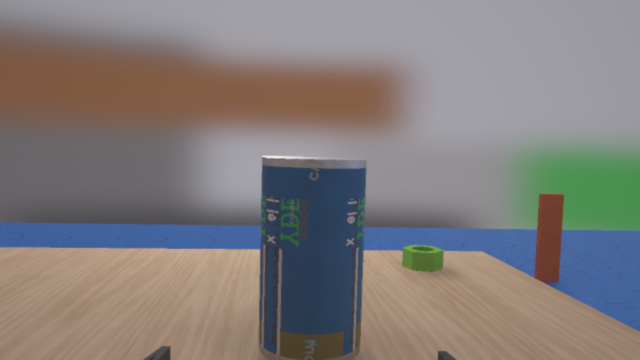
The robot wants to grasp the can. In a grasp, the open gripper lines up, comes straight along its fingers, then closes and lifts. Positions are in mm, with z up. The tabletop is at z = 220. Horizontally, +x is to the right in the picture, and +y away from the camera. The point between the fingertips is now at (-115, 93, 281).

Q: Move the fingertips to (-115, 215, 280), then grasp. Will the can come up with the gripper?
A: No
